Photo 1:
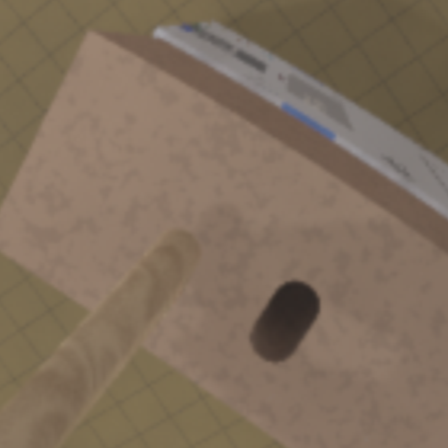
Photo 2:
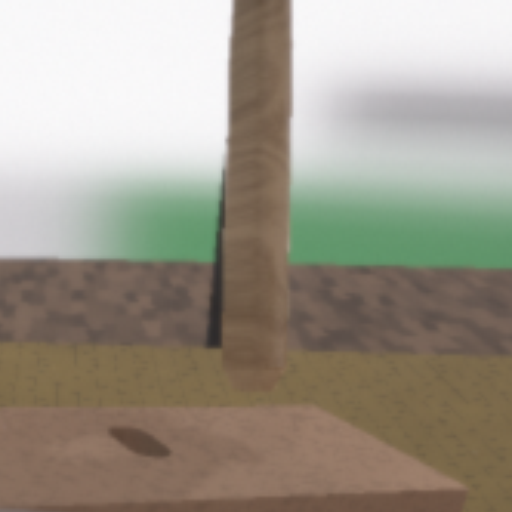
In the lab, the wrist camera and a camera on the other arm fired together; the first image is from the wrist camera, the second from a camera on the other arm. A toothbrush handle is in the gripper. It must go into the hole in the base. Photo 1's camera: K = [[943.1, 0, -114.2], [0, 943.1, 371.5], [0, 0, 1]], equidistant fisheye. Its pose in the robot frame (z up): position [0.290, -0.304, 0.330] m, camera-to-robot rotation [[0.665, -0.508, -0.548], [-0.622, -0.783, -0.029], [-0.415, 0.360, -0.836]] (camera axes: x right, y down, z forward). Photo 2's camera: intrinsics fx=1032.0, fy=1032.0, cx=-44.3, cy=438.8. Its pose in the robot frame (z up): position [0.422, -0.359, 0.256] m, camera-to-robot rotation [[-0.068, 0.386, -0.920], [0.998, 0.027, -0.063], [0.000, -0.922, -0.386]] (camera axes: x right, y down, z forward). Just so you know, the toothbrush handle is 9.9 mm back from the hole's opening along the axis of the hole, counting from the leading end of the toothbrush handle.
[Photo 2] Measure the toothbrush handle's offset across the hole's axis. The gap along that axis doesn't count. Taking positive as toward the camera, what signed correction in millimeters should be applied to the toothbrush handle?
+8.5 mm
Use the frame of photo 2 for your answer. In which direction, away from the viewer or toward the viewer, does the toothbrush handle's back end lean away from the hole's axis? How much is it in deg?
Away, 14°
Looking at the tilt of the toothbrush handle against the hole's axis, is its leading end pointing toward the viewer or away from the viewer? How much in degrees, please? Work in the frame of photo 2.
Toward, 14°
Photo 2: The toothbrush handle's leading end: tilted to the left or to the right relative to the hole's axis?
Right
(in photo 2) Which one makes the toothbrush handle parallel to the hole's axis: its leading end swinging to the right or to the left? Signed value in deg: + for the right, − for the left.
-10
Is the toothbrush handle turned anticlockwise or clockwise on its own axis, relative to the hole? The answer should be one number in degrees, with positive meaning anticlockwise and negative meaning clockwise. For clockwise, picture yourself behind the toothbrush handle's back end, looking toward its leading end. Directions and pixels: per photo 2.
0
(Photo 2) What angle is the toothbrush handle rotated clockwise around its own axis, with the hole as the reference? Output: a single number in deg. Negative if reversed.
0
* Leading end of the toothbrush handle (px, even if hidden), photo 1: (180, 254)
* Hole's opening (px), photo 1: (284, 322)
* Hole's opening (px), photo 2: (139, 441)
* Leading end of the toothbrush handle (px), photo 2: (252, 390)
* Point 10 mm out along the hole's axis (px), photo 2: (149, 385)
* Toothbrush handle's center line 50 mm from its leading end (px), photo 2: (259, 88)
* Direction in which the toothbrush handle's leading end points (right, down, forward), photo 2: [0.00, 1.00, 0.07]
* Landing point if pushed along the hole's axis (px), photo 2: (240, 445)
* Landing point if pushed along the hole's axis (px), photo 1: (195, 242)
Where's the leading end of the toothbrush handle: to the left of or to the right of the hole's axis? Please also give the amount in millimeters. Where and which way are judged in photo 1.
Left, 15.6 mm
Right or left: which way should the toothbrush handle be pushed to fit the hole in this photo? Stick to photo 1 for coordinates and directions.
It should be pushed to the right.
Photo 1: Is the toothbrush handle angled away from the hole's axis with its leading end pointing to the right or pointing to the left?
Right
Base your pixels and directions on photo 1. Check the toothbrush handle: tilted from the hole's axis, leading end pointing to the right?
Yes
